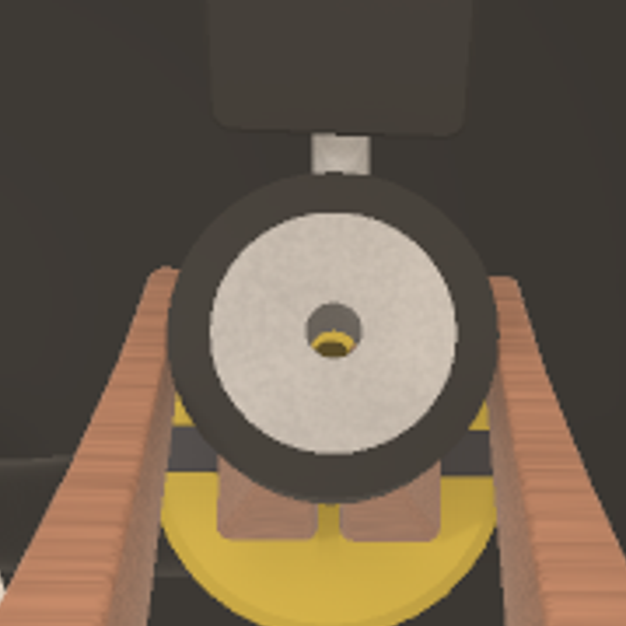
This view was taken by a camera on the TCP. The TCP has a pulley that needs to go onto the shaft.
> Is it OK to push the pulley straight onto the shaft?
Yes. It's lined up and straight, so push it straight on.
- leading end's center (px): [333, 356]
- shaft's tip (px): [331, 360]
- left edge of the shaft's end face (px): [311, 360]
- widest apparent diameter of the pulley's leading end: 295 px
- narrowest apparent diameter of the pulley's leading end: 288 px
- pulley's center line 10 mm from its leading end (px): [333, 339]
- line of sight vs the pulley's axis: 10°
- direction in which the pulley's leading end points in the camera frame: [-0.05, 0.19, 0.98]
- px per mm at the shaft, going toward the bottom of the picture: 8.6

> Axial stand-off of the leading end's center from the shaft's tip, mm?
Unclear when looking along the axis: probably 0 to 12 mm. A side view would settle it.
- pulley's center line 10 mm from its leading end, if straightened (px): [333, 339]
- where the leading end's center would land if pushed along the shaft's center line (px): [333, 362]
